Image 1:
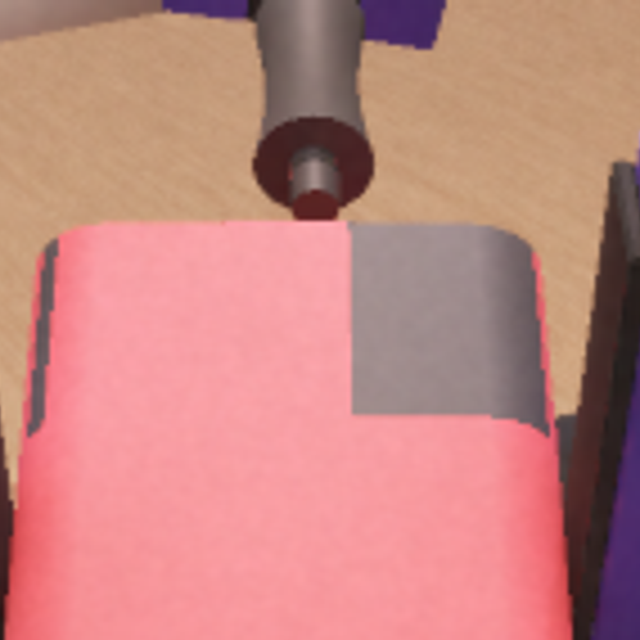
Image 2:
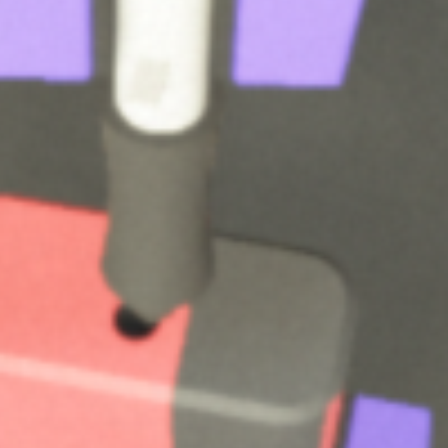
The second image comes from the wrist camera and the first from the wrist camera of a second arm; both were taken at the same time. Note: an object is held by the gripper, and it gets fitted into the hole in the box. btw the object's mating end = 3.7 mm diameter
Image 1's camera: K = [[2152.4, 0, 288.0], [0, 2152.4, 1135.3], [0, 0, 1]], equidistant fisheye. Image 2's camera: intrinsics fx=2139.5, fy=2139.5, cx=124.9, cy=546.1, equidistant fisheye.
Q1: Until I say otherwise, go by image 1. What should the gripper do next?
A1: Swing the object's back end 10.0° closer to the camera, pivoting on its leading end. Move the object 0.19 cm left and 0.07 cm farther from the camera. Then guide it straight in.
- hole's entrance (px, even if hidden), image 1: [289, 271]
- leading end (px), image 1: [315, 208]
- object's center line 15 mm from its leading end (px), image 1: [312, 100]
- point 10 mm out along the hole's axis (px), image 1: [289, 175]
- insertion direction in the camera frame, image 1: [0.00, 0.94, -0.34]
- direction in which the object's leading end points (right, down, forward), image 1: [0.01, 0.87, -0.50]
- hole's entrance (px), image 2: [136, 319]
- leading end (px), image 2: [155, 304]
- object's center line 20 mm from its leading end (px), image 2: [160, 152]
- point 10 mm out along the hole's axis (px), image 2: [133, 269]
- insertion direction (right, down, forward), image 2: [0.03, 0.29, 0.96]
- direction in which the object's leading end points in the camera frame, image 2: [0.00, 0.45, 0.89]
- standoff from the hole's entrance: 0.57 cm
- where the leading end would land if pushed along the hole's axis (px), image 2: [156, 331]
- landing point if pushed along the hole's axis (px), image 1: [315, 264]
